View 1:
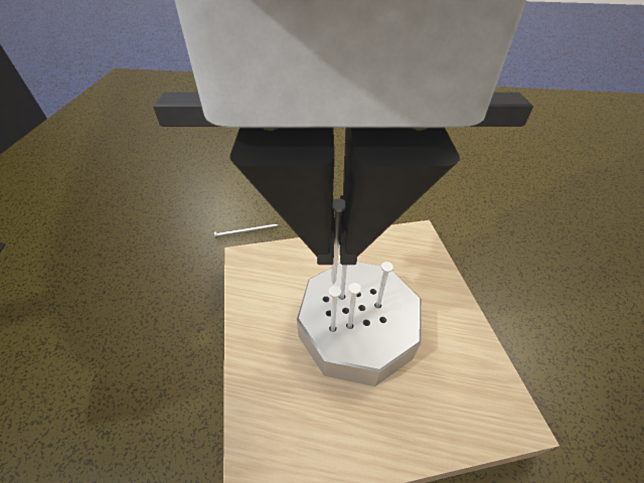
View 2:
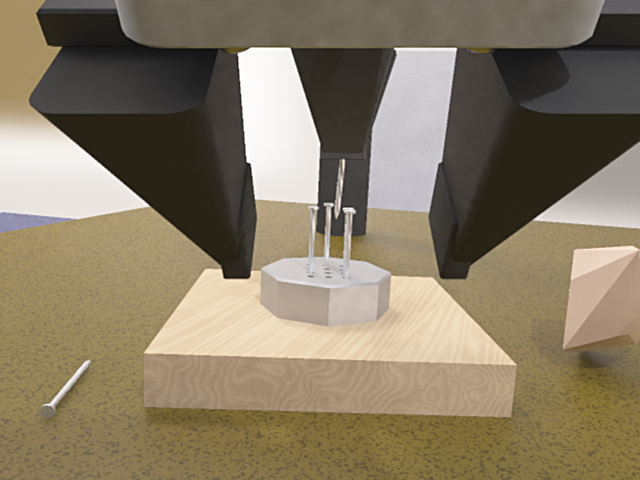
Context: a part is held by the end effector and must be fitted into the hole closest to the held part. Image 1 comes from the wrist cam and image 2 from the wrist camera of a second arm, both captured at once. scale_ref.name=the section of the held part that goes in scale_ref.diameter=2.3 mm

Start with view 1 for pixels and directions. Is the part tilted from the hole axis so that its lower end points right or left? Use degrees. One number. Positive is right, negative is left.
-1
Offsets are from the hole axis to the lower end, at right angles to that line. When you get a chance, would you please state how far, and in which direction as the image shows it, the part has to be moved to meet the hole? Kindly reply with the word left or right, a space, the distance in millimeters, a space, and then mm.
left 1.3 mm
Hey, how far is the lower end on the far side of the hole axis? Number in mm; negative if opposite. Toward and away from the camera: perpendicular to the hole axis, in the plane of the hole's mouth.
-2.0
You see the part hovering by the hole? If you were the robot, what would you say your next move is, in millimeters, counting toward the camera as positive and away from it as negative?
-2.0 mm
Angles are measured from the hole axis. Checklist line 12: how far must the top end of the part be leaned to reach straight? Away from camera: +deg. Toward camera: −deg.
3°
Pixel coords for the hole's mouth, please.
[329, 313]
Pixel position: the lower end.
[333, 284]
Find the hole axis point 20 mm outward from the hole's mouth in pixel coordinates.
[330, 290]
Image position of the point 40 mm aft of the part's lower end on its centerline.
[337, 222]
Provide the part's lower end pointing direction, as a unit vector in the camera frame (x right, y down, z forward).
[-0.01, 0.63, 0.78]
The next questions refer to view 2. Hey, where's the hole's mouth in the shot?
[328, 277]
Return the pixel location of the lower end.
[336, 218]
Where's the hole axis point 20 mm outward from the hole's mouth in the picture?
[330, 235]
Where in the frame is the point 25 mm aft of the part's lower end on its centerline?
[342, 165]
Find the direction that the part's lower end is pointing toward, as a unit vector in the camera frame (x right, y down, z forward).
[-0.10, 0.98, 0.17]
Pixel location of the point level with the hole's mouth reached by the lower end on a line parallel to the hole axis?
[333, 276]
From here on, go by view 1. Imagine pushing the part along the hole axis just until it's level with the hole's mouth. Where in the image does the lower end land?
[331, 317]
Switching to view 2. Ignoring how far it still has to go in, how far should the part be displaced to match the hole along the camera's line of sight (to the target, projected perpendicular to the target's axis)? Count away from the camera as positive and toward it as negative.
-0.9 mm
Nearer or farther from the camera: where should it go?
nearer
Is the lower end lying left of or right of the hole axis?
Right
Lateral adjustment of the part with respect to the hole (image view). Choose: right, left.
Left
